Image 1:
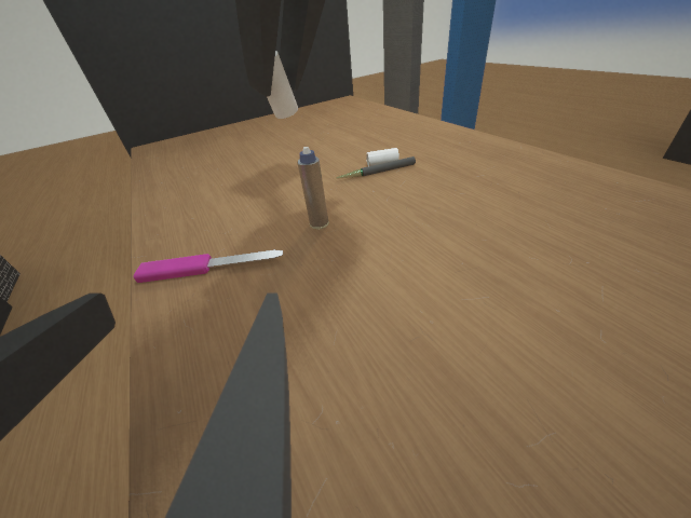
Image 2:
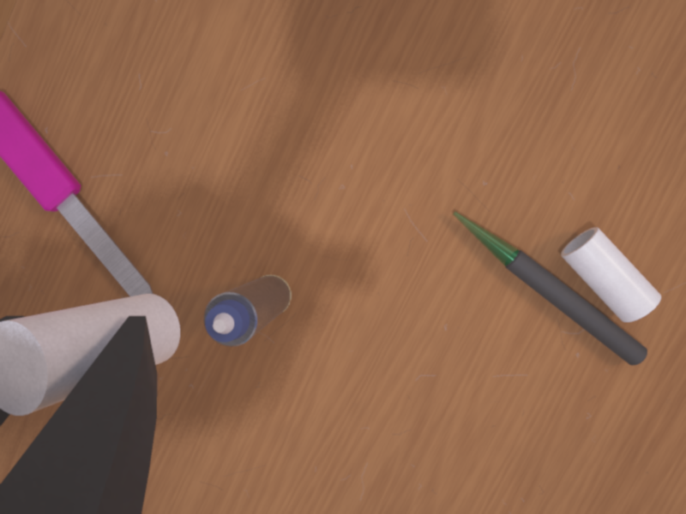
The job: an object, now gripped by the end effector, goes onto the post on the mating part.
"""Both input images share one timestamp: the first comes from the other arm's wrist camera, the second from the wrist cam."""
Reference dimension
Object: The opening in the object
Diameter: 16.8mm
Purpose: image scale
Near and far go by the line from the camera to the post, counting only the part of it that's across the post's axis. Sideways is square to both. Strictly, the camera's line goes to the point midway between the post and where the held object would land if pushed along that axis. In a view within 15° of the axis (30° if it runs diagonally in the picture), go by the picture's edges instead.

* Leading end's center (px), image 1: [286, 112]
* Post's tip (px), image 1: [305, 147]
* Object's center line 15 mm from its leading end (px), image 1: [279, 94]
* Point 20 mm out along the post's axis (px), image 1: [301, 124]
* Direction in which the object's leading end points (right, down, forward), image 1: [0.24, 0.58, 0.78]
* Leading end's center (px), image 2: [151, 328]
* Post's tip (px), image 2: [219, 326]
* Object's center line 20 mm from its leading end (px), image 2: [96, 344]
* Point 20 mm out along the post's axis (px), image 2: [198, 338]
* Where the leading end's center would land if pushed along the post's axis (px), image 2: [193, 310]
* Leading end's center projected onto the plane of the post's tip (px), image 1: [294, 150]
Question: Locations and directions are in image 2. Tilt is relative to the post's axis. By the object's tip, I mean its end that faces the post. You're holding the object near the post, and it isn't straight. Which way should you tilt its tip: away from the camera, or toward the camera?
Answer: away
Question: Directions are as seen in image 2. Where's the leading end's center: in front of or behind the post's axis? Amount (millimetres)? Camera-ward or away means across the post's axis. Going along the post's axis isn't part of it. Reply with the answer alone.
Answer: 5.9 mm behind
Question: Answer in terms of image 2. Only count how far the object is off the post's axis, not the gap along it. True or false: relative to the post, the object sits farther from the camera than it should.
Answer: True
